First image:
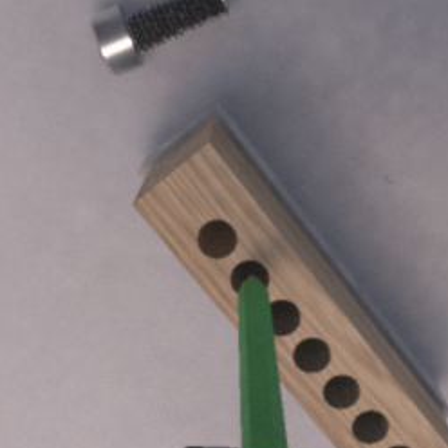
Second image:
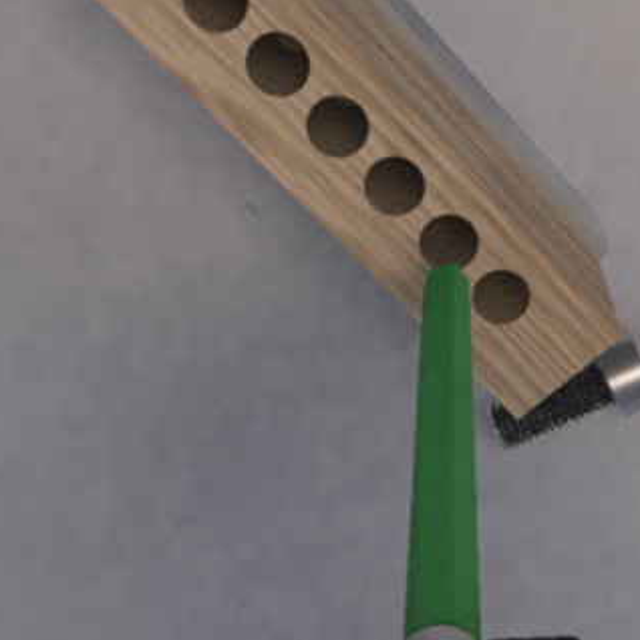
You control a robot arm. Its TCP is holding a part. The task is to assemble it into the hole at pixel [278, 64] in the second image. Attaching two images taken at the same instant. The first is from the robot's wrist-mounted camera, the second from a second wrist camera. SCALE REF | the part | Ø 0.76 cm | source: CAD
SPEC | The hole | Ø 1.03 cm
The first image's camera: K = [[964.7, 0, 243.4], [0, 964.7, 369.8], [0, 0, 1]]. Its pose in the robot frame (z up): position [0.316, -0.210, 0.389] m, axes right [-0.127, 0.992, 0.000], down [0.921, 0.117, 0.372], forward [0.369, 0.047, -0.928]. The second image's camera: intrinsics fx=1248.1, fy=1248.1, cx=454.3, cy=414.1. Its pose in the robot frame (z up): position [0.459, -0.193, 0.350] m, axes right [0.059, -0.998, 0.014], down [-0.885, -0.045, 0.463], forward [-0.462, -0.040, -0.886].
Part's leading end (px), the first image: [251, 275]
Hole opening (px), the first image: [341, 392]
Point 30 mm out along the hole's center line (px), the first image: [353, 440]
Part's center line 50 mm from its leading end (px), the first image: [256, 343]
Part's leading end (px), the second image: [446, 252]
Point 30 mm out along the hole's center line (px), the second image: [253, 111]
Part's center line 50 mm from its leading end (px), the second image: [445, 382]
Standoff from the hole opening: 1.2 mm
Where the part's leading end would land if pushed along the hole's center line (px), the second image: [446, 250]
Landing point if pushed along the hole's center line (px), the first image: [251, 274]
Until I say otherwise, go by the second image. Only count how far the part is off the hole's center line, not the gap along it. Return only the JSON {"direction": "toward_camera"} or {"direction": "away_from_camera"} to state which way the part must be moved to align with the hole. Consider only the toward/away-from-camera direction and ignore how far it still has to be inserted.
{"direction": "toward_camera"}
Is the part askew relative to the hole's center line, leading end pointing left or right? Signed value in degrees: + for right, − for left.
+1
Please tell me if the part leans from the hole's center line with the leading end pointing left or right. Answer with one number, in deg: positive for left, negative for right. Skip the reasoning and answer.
-1
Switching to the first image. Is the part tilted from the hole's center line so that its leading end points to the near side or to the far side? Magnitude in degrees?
0°
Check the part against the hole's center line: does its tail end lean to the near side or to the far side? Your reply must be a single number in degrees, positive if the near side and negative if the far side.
0
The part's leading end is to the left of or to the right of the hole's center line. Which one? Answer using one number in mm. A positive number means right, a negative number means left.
-18.8
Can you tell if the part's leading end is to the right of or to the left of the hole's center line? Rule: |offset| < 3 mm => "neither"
Left
